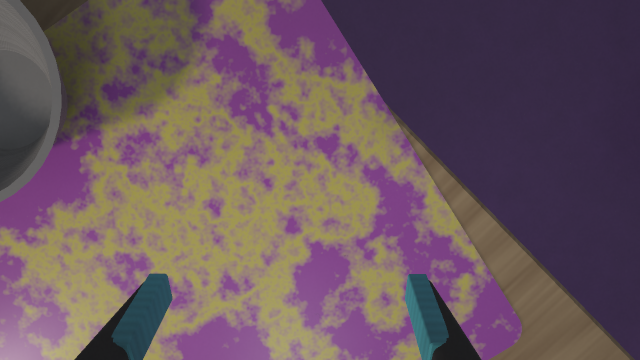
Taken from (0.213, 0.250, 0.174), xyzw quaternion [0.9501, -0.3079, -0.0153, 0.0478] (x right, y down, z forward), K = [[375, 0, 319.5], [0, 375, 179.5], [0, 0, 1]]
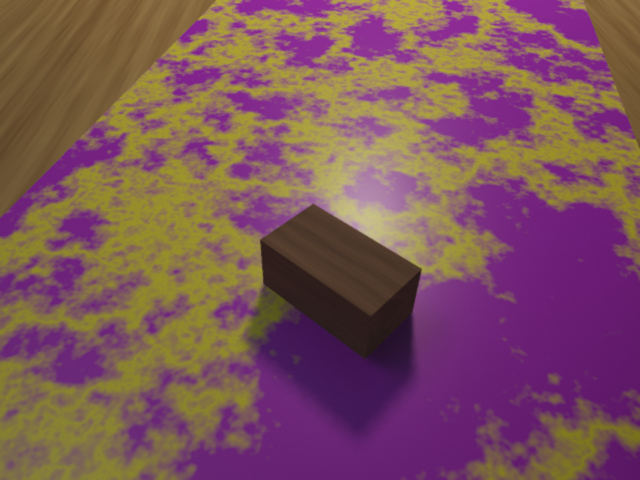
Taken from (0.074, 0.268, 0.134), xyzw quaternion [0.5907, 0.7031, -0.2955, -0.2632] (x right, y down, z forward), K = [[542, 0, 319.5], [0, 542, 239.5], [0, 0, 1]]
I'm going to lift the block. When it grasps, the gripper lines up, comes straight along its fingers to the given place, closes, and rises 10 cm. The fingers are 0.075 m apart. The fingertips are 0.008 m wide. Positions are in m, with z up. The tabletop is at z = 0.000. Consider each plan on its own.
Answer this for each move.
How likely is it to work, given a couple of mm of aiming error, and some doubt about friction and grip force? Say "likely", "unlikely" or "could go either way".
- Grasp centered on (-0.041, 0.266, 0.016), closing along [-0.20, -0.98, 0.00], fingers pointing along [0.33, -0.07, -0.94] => likely
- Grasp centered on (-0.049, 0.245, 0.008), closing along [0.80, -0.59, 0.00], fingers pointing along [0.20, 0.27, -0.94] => likely
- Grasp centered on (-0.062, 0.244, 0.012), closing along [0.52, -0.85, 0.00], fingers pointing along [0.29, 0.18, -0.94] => unlikely
